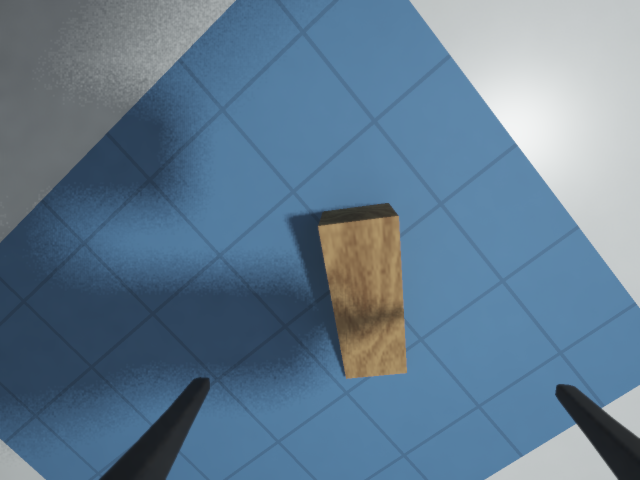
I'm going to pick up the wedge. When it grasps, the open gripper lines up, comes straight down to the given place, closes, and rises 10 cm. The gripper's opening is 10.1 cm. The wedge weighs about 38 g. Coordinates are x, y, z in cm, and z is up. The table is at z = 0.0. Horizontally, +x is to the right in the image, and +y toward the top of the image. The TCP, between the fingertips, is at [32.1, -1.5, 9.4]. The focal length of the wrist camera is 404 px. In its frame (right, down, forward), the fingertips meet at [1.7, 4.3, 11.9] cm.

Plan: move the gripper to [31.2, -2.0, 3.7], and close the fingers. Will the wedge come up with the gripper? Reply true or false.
false

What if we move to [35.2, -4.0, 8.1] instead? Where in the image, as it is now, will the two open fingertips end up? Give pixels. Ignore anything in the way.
[316, 429] and [623, 437]

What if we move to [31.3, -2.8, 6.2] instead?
[219, 363] and [485, 368]

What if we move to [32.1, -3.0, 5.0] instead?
[246, 354] and [494, 358]

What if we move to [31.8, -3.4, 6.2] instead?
[233, 378] and [498, 383]

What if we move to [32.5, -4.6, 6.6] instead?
[249, 411] and [516, 418]

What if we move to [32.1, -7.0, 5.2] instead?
[249, 440] and [487, 447]
